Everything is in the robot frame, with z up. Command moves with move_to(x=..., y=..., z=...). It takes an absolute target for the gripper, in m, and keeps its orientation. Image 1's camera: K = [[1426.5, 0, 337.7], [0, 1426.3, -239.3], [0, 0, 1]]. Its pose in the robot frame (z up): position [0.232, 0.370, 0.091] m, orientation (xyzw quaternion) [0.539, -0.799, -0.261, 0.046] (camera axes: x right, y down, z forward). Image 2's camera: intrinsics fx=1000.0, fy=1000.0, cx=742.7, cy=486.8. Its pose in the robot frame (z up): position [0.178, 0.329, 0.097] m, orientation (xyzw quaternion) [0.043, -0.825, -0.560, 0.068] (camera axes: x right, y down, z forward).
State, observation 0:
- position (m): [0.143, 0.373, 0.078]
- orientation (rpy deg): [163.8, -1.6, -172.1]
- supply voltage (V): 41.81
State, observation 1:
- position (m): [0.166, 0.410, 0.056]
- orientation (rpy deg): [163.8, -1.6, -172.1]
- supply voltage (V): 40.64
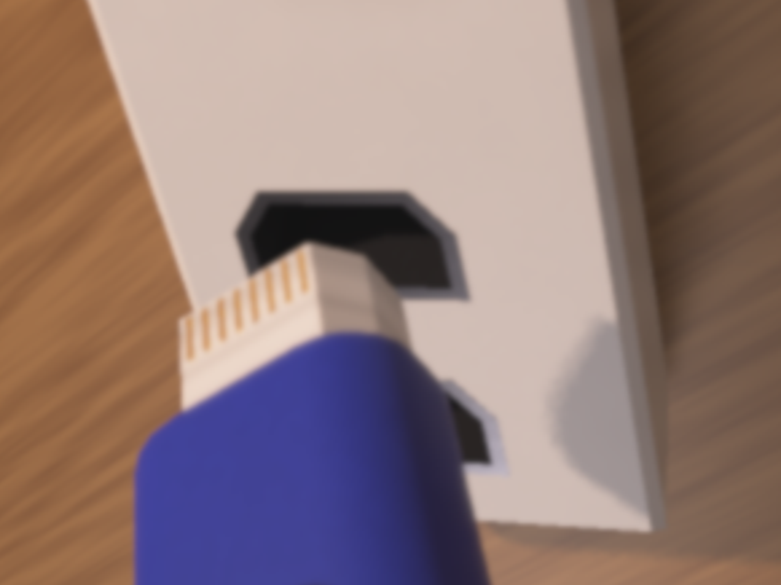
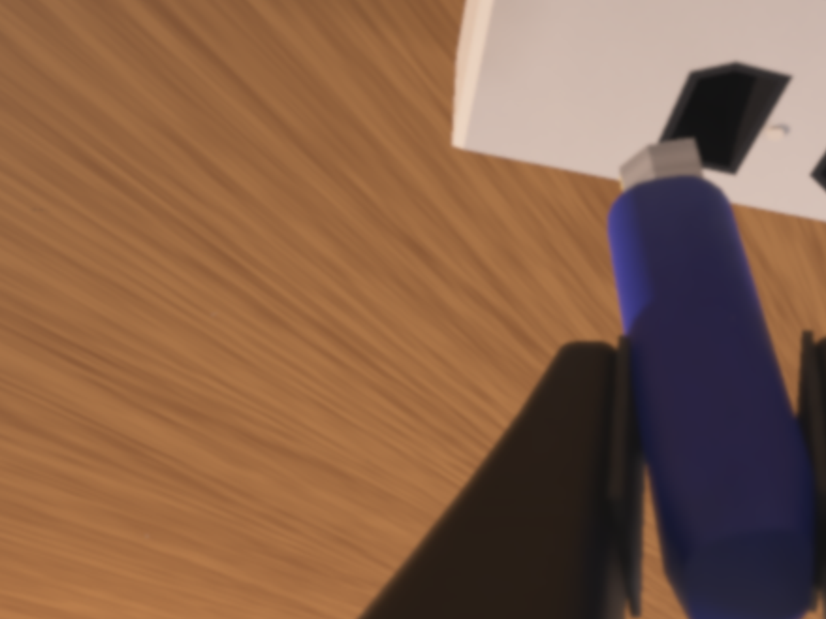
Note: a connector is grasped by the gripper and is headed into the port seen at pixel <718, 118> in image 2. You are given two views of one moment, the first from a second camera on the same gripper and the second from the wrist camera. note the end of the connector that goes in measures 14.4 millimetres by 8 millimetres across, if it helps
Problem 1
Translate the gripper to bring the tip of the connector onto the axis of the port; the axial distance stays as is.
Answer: move_to(x=0.159, y=0.411, z=0.056)
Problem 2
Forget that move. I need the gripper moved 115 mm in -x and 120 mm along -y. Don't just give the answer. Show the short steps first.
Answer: Now at [0.166, 0.410, 0.056]
Move by [-0.115, -0.120, 0.000]
x: 0.166 - 0.115 = 0.051
y: 0.410 - 0.120 = 0.290
z: 0.056 + 0.000 = 0.056
So: move_to(x=0.051, y=0.290, z=0.056)
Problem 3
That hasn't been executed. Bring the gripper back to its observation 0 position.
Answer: move_to(x=0.143, y=0.373, z=0.078)
